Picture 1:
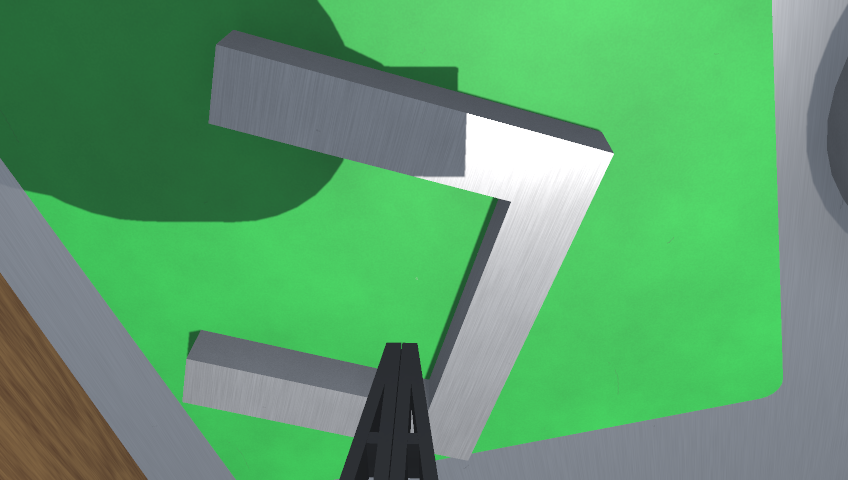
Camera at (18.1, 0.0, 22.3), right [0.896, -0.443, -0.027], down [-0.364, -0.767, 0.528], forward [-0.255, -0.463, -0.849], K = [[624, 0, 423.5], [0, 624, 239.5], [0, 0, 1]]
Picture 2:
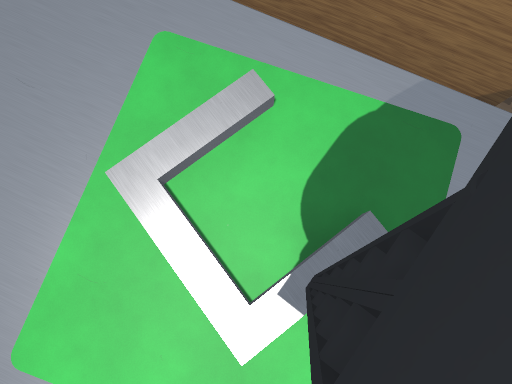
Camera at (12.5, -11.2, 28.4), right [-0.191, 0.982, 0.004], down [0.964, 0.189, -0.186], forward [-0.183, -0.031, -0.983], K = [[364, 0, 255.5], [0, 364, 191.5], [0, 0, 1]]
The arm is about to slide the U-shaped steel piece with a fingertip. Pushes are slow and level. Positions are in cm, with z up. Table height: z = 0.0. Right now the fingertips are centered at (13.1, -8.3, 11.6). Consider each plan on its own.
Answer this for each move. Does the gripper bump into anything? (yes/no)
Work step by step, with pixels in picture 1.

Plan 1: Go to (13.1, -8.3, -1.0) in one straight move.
Path of the gripper's tip: (402, 353) to (420, 137)
Height above the table: 11.6 cm to -1.0 cm
After 9.7 cm, a finger hits the U-shaped steel piece at (427, 177).
Answer: yes

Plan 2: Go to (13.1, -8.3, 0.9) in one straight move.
Path of the gripper's tip: (402, 353) to (418, 157)
Height above the table: 11.6 cm to 0.9 cm
After 9.7 cm, a finger hits the U-shaped steel piece at (427, 177).
Answer: yes
